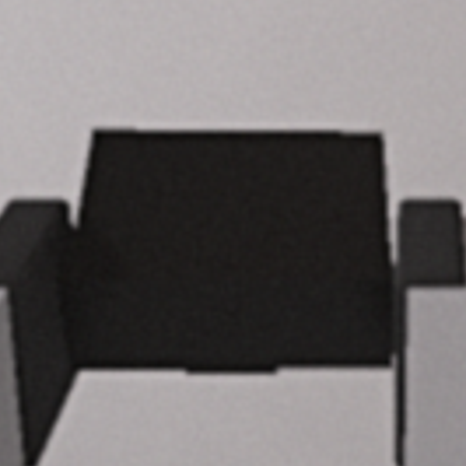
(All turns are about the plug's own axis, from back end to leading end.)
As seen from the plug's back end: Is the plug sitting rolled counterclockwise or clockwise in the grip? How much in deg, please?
5° clockwise
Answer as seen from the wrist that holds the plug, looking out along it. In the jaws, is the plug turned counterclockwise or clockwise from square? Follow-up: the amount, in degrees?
5° clockwise
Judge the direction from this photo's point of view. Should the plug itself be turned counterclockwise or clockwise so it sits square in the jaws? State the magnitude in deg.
5° counterclockwise
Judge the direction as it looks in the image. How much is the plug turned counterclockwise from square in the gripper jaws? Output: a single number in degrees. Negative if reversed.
-5
